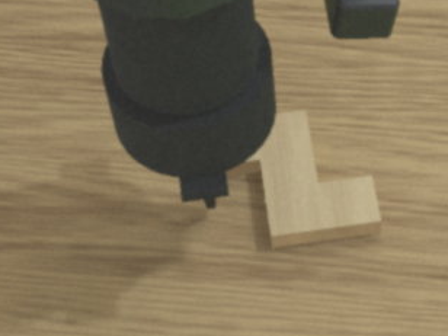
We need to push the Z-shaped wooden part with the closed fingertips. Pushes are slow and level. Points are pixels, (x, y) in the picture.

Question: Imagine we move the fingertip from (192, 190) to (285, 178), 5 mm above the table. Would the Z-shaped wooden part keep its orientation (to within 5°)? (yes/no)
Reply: yes
